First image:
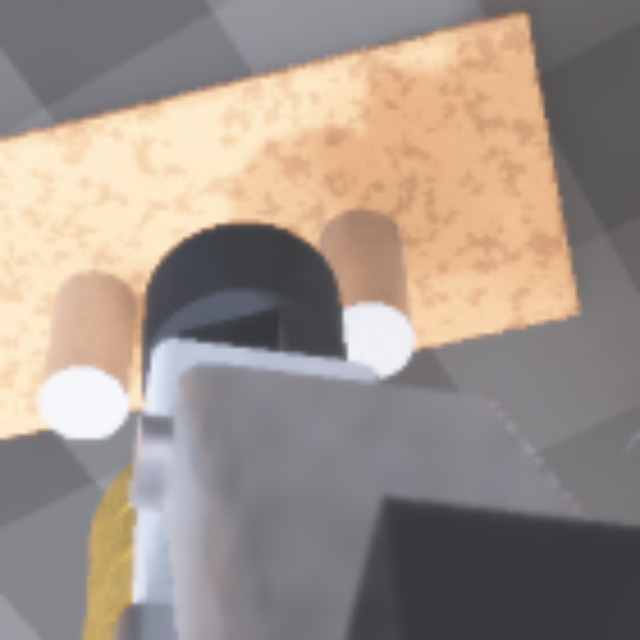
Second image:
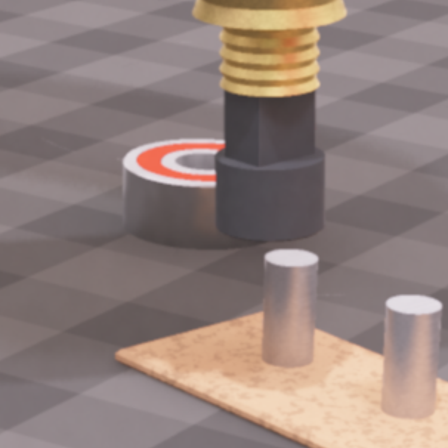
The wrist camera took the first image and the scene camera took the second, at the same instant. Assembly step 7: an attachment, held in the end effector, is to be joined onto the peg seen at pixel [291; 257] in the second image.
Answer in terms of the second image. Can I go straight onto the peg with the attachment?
Not yet. Swing the attachment's rear end 2° right, pivoting on its leading end. Shift the attachment 3.7 mm right and 15.7 mm to the far side. Then guide it straight on.

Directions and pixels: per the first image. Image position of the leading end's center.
[242, 307]

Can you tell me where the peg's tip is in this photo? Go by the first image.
[368, 342]

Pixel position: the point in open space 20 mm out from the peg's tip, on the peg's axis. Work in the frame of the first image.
[378, 469]

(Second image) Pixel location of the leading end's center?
[270, 226]

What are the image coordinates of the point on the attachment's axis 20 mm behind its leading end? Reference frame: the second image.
[269, 104]

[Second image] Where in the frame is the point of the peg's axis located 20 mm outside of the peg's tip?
[296, 142]

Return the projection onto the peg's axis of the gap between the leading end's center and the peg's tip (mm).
10.4

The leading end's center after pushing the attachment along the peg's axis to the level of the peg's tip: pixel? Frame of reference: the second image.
[267, 287]

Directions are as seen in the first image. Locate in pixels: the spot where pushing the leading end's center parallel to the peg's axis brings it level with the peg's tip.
[242, 246]

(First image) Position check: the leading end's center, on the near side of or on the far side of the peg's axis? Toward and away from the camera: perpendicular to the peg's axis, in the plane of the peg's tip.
Near side

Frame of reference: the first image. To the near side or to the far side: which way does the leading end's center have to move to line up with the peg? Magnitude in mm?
11.3 mm to the far side
